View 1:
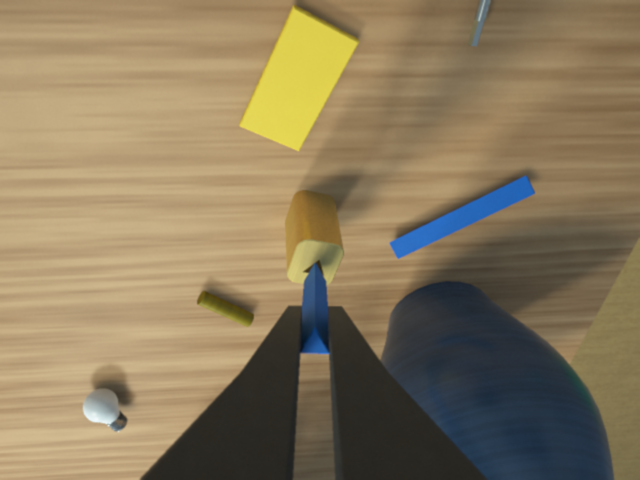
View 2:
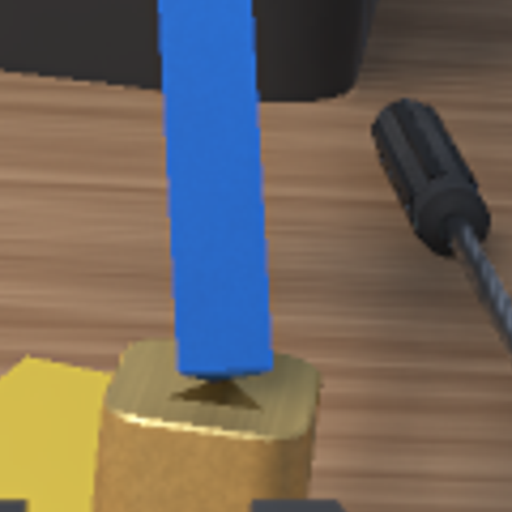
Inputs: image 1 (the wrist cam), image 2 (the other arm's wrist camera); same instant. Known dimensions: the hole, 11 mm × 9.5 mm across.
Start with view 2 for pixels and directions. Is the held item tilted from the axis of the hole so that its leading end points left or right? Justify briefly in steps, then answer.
Leading end at (221, 377)
30 mm back along its center line: (206, 107)
If it were straight, that would be at (249, 113)
The difference has a component of 44.6 px left
At about 9.2 px/mm, that's 44.6 / 9.2 = 4.8 mm
Its tail end leans asin(4.8 / 30) = 9° that way, so its leading end points right
=> Right
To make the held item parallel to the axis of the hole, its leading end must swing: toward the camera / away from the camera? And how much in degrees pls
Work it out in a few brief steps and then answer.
If it were straight, the held item would be seen about 70° from end-on
It's seen about 95° from end-on
Its tail end leans 95 - 70 = 25° away from the camera, so its leading end points toward the camera
=> Away, 25°
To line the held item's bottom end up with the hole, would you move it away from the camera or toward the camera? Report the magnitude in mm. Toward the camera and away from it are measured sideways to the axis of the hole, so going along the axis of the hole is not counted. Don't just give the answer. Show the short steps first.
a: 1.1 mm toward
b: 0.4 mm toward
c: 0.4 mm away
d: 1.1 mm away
View 2: leading end at (221, 377), hole at (219, 394)
View 1: leading end at (315, 274), hole at (315, 269)
Let g be the gap along the axis, d the offset away from view 2's camera, and s the offset to the right in view 2
s ≈ 0.0 mm
In view 2 it looks 1.9 mm out along the axis: 0.94 g + 0.35 d = 1.9
In view 1 it looks 2.4 mm out along the axis: 0.68 g - 0.7 d + 0.21 s = 2.4
Solving: g = 2.4 mm, d = -1.1 mm
=> d
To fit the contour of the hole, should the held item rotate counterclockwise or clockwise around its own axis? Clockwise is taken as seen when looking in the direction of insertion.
Clockwise
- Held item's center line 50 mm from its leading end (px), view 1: (314, 313)
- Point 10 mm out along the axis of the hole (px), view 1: (316, 284)
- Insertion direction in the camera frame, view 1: [-0.08, -0.63, 0.77]
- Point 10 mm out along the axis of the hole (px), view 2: (228, 308)
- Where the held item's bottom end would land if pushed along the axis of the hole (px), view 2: (218, 398)
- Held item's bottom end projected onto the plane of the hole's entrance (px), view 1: (314, 270)
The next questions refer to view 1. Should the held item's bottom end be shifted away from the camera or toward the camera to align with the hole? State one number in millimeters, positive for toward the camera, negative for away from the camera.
1.1
